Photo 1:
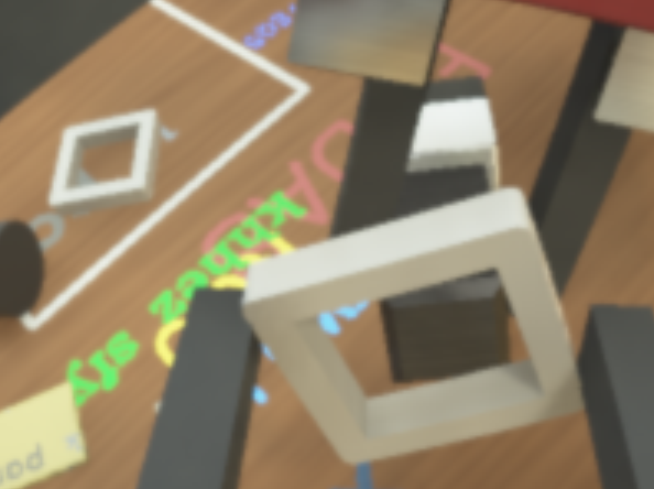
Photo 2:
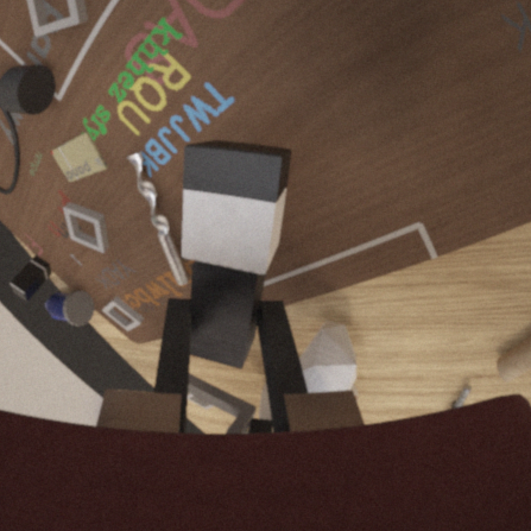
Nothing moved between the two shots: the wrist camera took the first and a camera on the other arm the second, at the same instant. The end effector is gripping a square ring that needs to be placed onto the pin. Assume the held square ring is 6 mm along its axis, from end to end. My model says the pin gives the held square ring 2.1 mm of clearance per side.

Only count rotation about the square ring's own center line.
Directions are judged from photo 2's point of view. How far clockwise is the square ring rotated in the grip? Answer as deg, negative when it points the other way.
23
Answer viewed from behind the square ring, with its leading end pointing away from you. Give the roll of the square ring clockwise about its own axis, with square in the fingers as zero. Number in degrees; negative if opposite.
-23
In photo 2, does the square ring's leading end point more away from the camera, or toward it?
Toward
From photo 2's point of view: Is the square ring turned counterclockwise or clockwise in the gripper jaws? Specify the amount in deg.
23° clockwise
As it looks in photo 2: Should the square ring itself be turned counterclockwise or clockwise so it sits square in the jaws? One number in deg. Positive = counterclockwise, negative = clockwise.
23
